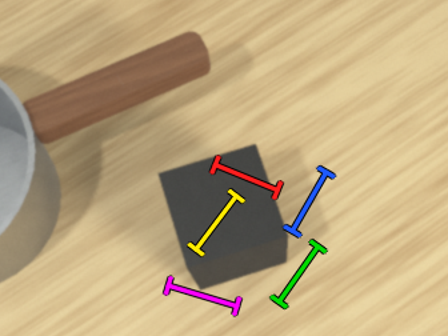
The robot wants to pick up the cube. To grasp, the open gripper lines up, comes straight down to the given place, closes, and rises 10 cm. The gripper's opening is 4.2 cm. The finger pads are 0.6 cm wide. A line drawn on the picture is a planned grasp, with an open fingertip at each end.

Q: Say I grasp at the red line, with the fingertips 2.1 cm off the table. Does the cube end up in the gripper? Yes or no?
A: No
